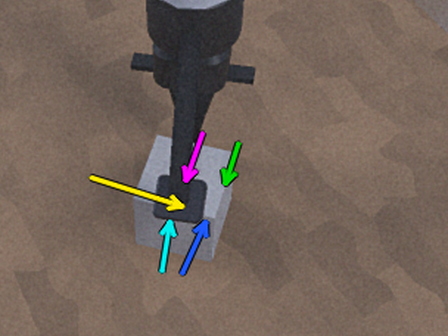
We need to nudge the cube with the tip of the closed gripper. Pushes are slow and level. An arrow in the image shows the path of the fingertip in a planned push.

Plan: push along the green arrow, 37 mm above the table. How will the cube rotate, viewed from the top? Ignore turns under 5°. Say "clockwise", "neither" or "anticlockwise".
clockwise
